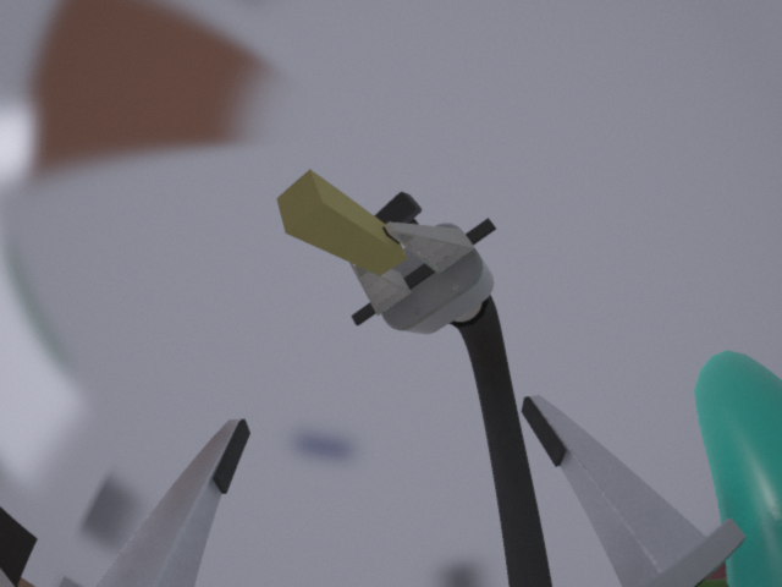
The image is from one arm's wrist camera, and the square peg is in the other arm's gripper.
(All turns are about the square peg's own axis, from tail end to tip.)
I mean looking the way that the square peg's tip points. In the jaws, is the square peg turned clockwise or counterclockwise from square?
Counterclockwise

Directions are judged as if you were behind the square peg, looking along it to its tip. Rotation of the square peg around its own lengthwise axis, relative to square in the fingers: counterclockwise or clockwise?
Counterclockwise

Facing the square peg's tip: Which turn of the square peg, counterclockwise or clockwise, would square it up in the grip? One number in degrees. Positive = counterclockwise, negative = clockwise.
+4
